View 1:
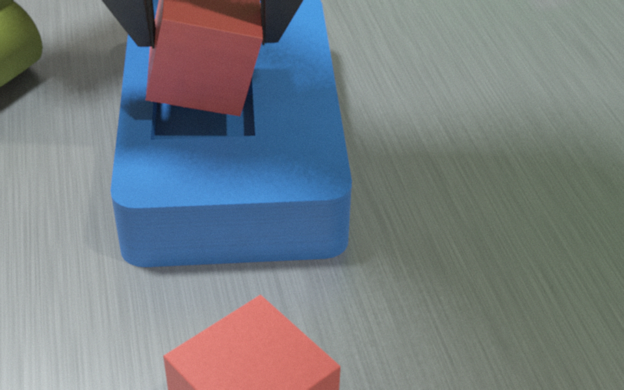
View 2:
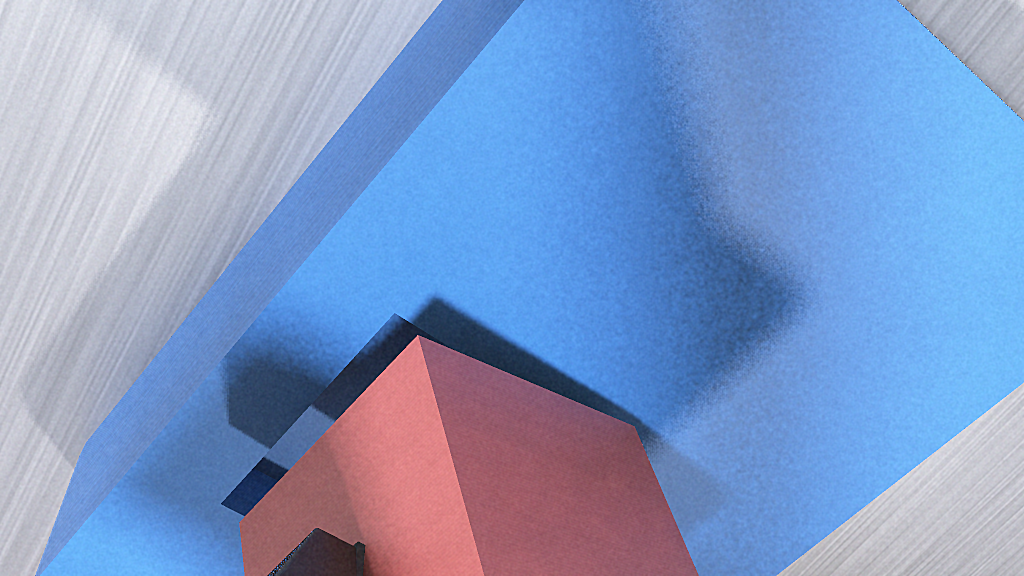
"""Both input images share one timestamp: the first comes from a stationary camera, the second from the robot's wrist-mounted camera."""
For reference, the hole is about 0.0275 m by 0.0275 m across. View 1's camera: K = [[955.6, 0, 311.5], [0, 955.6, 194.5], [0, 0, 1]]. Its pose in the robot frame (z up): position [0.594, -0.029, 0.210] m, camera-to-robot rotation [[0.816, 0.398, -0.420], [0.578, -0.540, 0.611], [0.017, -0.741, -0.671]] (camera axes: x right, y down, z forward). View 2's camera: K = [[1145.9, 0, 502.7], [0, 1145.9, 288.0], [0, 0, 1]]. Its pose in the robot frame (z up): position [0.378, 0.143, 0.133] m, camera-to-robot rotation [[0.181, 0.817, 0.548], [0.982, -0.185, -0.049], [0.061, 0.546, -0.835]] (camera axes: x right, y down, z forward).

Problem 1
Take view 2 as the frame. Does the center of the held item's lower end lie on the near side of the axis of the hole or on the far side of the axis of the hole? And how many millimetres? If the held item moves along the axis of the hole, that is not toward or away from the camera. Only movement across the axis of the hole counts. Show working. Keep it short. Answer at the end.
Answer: View 2: leading end at [441, 471], hole at [424, 481]
View 1: leading end at [193, 80], hole at [203, 106]
Let g be the gap along the axis, d the offset away from view 2's camera, and s the offset to the right in view 2
s ≈ 1.5 mm
In view 2 it looks -0.8 mm out along the axis: 0.68 g + 0.74 d - 0.01 s = -0.8
In view 1 it looks 7.2 mm out along the axis: 0.8 g - 0.49 d + 0.35 s = 7.2
Solving: g = 4.9 mm, d = -5.6 mm
So: 5.6 mm to the near side

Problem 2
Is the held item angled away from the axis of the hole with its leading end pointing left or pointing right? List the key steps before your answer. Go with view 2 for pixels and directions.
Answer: Leading end at [441, 471]
10 mm back along its center line: [466, 566]
If it were straight, that would be at [443, 555]
The difference has a component of 23.2 px right
At about 12.26 px/mm, that's 23.2 / 12.26 = 1.9 mm
Its rear end leans asin(1.9 / 10) = 11° that way, so its leading end points left
So: left

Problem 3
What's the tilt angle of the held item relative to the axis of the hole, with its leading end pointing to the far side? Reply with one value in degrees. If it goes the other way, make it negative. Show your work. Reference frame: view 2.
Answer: Leading end at [441, 471]
10 mm back along its center line: [466, 566]
If it were straight, that would be at [443, 555]
The difference has a component of 14.9 px to the far side
At about 8.67 px/mm, that's 14.9 / 8.67 = 1.7 mm
Its rear end leans asin(1.7 / 10) = 10° that way, so its leading end points to the near side
So: -10

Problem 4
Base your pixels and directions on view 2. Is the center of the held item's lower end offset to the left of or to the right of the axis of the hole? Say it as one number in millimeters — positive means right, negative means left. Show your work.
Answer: Leading end at [441, 471], hole at [424, 481]
Gap along the axis ≈ 5.0 mm
Pushed straight in, it lands at [440, 434]
Its miss has a component of 16.2 px right
Scale that way ≈ 10.75 px/mm
Offset = 16.2 / 10.75 = 1.5 mm
So: 1.5
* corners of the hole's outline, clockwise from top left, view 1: [154, 78], [251, 75], [255, 135], [150, 139]
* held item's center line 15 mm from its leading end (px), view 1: [204, 35]
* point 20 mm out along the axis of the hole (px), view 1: [198, 44]
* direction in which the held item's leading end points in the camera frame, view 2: [-0.24, -0.67, 0.70]
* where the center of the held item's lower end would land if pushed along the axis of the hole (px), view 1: [195, 95]
